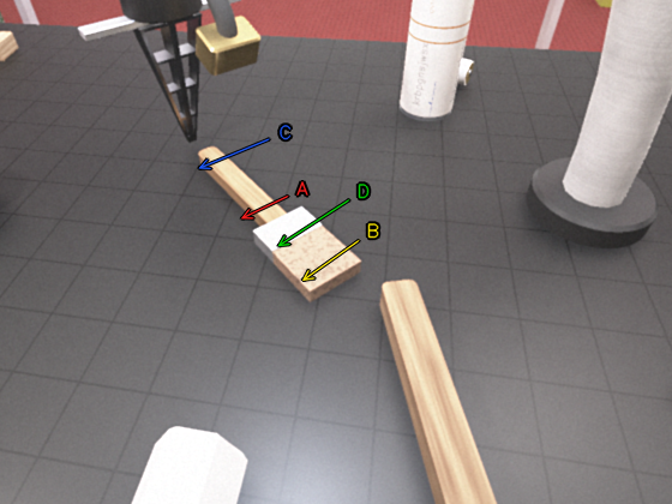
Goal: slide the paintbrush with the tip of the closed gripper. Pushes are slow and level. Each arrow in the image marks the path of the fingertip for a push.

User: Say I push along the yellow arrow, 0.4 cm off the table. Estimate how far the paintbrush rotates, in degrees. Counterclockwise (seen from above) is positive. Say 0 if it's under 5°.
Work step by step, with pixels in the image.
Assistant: The push goes from (358, 240) to (303, 279).
In the image, it goes mostly left.
The center of mass is at (275, 221).
The push's line passes below the center of mass.
Pushing left, below the center of mass, turns it clockwise.
Answer: -23
